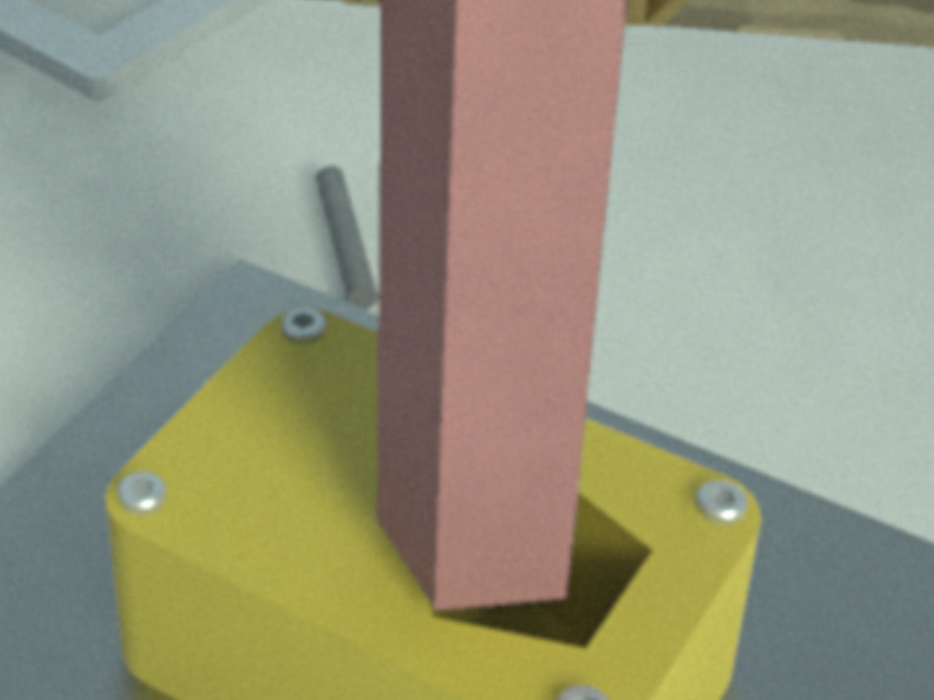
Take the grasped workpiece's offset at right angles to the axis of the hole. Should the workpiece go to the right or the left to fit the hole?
It should go to the right.

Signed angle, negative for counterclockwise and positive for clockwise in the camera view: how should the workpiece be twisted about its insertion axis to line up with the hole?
21°
